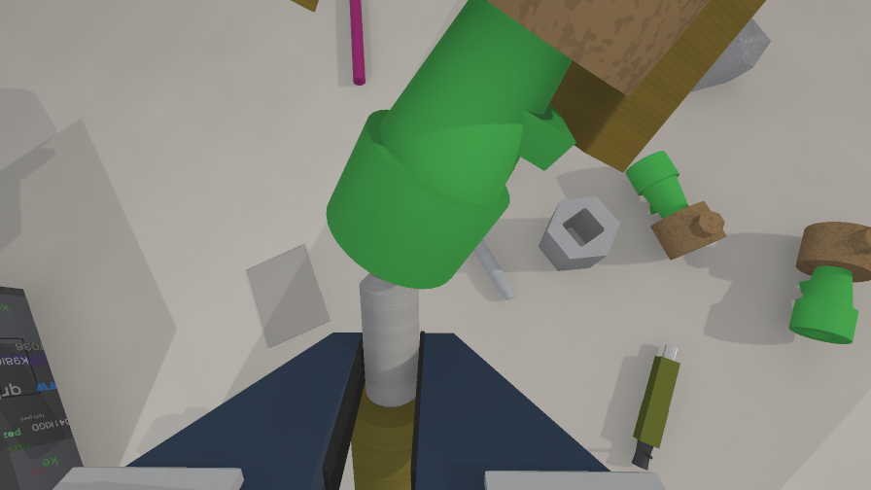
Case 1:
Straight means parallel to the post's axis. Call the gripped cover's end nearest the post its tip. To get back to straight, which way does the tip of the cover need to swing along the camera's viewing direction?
Toward the camera
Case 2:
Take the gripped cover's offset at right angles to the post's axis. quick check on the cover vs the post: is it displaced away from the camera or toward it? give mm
toward the camera, 4.0 mm
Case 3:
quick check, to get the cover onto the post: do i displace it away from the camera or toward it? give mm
away from the camera, 4.0 mm
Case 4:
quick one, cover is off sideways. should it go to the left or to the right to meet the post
to the left
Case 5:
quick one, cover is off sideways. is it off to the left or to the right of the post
to the right
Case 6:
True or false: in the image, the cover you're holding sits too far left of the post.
False
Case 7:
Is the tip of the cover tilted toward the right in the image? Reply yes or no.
no
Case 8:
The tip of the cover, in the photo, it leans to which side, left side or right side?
left
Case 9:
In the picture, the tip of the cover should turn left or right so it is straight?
right
